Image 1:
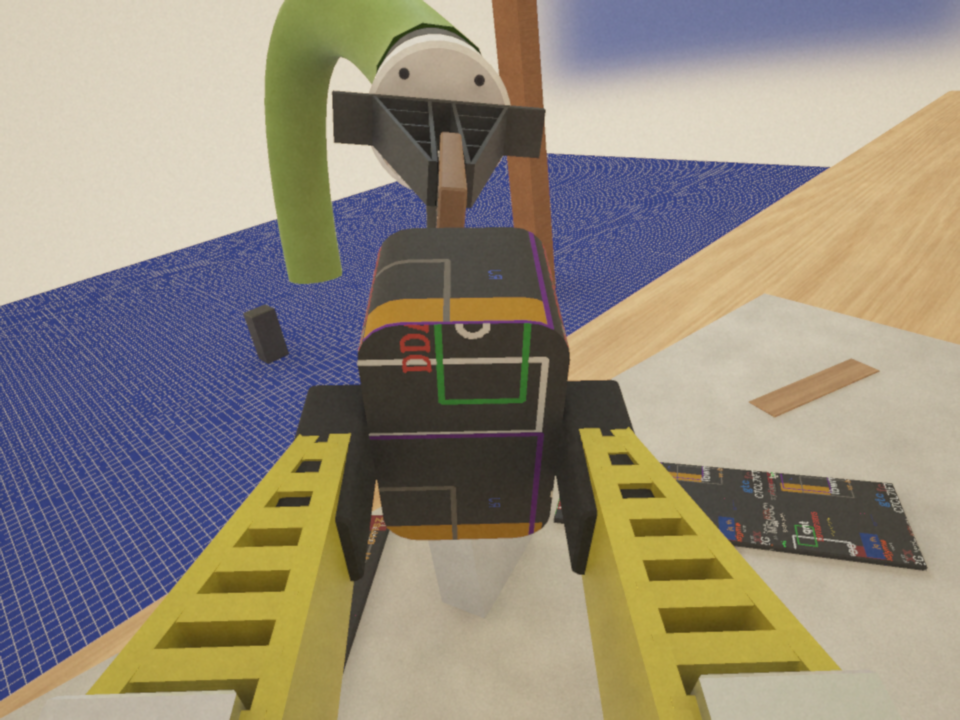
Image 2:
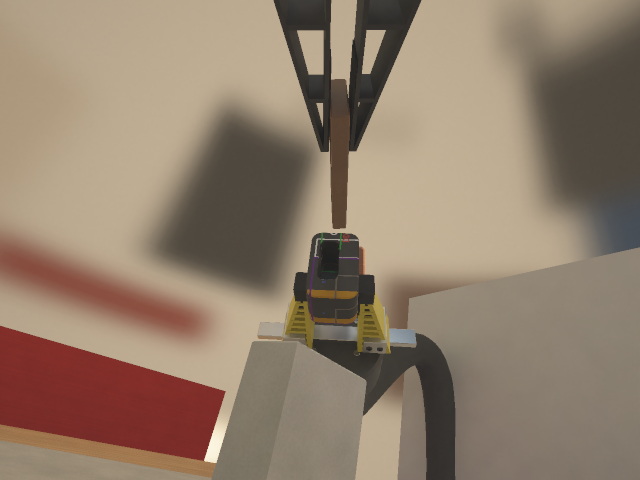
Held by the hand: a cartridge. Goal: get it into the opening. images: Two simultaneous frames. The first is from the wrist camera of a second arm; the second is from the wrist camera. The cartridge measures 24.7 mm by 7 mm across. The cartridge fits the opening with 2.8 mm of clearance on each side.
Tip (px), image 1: (450, 236)
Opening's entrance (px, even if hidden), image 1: (479, 331)
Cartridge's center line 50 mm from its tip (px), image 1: (449, 182)
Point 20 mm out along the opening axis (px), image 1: (477, 279)
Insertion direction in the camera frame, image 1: [0.03, 0.63, -0.77]
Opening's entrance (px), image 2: (328, 259)
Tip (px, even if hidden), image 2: (338, 210)
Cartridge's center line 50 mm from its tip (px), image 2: (338, 132)
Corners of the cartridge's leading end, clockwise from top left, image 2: (331, 194), (342, 194), (344, 228), (333, 228)
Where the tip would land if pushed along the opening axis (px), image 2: (338, 259)
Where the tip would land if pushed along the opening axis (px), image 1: (448, 332)

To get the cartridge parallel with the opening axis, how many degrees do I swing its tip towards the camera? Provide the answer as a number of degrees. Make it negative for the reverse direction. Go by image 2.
7

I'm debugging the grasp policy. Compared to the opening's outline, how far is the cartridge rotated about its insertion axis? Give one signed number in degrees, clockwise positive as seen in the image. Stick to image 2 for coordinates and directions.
-5°

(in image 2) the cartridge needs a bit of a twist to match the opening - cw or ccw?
cw

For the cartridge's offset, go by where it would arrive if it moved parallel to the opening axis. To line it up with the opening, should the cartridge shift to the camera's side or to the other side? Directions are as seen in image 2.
the other side

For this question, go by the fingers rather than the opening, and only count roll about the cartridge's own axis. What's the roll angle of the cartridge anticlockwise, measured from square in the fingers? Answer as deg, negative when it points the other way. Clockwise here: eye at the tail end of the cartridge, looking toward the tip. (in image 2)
0

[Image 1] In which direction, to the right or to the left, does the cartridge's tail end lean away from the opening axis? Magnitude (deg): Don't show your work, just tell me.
Left, 1°
